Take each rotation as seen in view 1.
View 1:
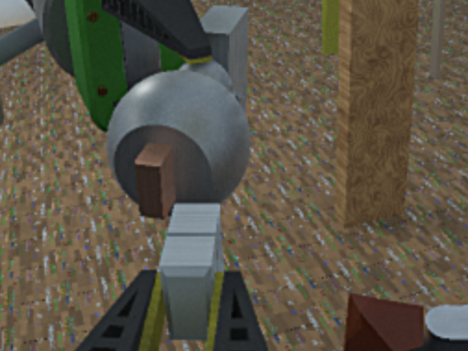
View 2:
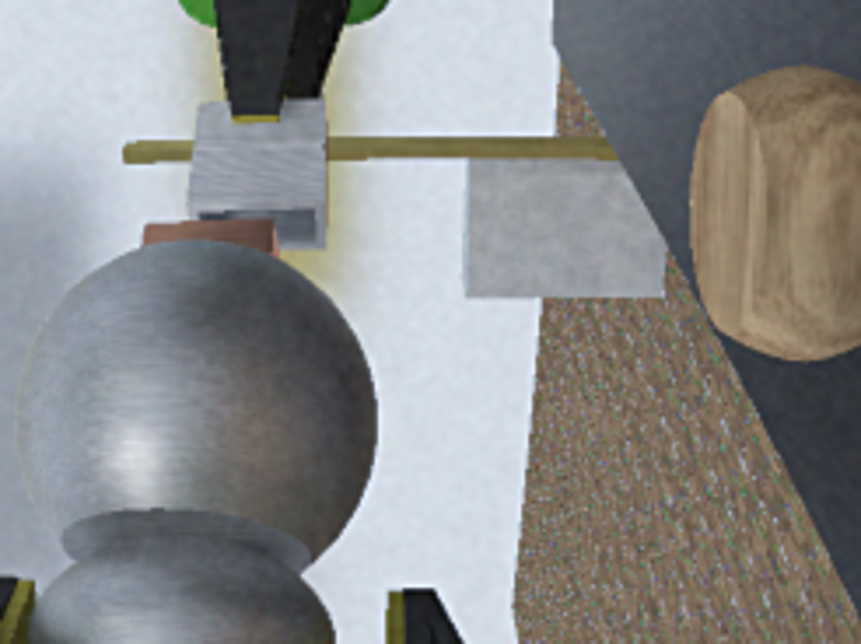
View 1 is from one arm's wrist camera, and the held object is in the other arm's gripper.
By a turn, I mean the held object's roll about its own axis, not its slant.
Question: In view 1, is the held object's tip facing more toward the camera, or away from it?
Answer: toward

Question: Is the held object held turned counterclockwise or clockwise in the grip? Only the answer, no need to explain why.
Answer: clockwise

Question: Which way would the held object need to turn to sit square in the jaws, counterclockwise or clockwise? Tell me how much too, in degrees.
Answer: counterclockwise, 3°
